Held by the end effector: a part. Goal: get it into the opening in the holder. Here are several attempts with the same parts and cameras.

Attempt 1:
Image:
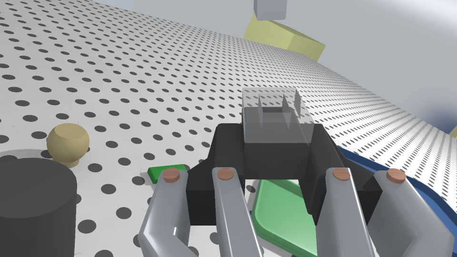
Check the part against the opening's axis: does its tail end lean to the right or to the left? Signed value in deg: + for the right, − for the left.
-1.5
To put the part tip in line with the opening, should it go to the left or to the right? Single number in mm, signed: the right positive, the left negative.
3.9
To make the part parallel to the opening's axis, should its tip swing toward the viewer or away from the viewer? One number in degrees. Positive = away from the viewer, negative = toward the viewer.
-2.4
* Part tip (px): (268, 15)

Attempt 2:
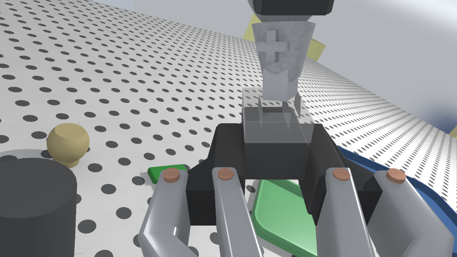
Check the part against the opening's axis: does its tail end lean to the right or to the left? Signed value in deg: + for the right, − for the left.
-3.0
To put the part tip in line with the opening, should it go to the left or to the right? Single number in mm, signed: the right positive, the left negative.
-2.0
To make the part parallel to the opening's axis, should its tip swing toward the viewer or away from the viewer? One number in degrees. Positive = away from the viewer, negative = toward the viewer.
13.9
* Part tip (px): (280, 97)

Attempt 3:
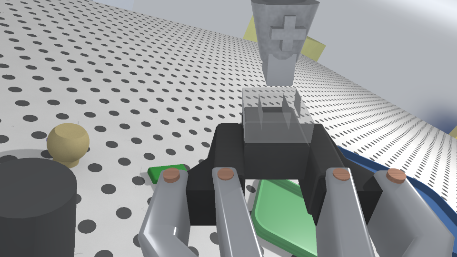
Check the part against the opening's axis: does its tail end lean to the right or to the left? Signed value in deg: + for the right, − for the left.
0.0
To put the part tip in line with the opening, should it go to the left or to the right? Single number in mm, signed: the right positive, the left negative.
0.0
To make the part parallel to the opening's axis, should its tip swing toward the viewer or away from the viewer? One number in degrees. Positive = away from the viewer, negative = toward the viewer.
0.0
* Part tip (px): (276, 78)
